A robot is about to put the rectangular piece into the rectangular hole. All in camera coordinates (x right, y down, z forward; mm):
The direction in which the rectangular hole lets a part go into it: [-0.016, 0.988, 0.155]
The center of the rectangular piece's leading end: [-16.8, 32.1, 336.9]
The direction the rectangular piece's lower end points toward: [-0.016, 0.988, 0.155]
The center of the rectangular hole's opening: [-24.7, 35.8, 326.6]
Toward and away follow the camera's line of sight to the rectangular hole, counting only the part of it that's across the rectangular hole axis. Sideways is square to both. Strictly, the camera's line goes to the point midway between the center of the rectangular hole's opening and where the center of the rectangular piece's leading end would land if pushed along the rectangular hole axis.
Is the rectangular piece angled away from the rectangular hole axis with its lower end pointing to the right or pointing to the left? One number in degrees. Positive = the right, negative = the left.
0
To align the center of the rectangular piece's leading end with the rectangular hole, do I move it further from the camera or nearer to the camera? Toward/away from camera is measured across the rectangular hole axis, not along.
nearer
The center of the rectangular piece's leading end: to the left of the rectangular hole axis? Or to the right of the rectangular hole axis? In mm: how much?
right, 8.5 mm
